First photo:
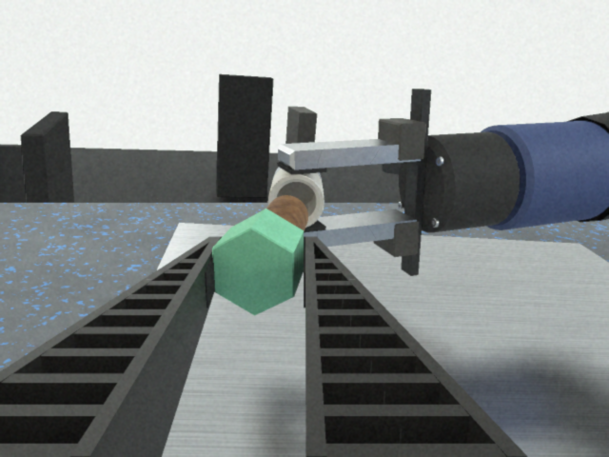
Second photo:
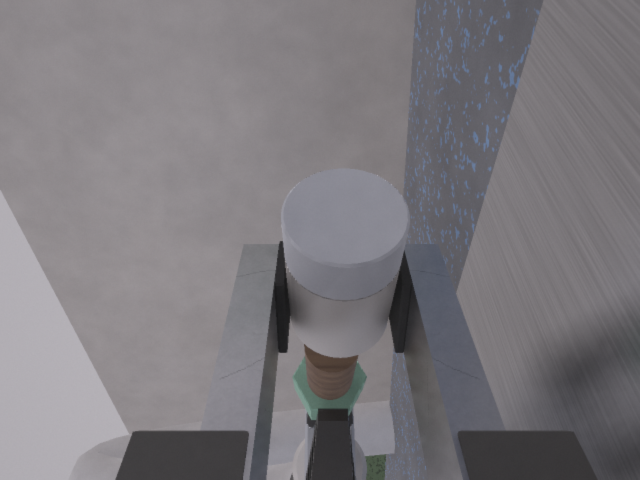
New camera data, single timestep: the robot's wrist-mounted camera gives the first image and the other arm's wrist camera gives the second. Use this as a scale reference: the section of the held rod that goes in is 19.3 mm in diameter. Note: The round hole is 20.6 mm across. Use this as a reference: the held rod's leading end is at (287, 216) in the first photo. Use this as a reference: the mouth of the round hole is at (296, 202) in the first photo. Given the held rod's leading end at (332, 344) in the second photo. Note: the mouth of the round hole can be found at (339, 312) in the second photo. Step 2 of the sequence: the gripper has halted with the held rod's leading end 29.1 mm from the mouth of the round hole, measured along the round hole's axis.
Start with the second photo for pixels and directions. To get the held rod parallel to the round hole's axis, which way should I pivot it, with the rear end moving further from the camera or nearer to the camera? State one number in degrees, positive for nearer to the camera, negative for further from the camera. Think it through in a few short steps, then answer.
Tip at (332, 344)
50 mm back along its center line: (329, 379)
If it were straight, that would be at (329, 395)
The difference has a component of 15.5 px further from the camera
At about 2.29 px/mm, that's 15.5 / 2.29 = 6.8 mm
Its rear end leans asin(6.8 / 50) = 8° that way, so its tip points nearer to the camera
Answer: 8
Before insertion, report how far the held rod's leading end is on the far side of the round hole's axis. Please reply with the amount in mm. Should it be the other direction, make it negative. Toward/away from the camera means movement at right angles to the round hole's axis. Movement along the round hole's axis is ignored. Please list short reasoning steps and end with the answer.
The second photo: tip at (332, 344), round hole at (339, 312)
The first photo: tip at (287, 216), round hole at (296, 202)
Let g be the gap along the axis, d the offset away from the second photo's camera, and s the offset to the right in the second photo
s ≈ -1.7 mm
In the second photo it looks 11.0 mm out along the axis: 0.48 g - 0.88 d - 0.01 s = 11.0
In the first photo it looks -3.7 mm across the axis (right is positive): -0.99 d + 0.13 s = -3.7
Solving: g = 29.3 mm, d = 3.5 mm
Answer: 3.5
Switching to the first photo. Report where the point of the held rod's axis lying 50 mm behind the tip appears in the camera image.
(264, 254)
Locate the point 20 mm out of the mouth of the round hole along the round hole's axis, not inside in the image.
(295, 213)
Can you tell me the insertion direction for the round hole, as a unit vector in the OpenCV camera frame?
[0.00, -0.30, 0.95]
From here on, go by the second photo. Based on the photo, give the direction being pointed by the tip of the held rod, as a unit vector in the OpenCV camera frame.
[0.00, -0.49, -0.87]
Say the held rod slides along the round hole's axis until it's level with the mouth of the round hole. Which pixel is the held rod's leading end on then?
(334, 301)
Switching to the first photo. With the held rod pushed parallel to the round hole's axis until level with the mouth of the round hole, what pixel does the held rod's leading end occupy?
(289, 199)
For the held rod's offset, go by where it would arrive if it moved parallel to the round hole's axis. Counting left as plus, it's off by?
3.6 mm
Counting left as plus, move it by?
-3.6 mm
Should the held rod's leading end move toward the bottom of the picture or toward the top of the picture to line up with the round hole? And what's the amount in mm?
Down, 1.4 mm
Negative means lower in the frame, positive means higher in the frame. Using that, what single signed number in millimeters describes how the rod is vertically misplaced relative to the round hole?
+1.4 mm
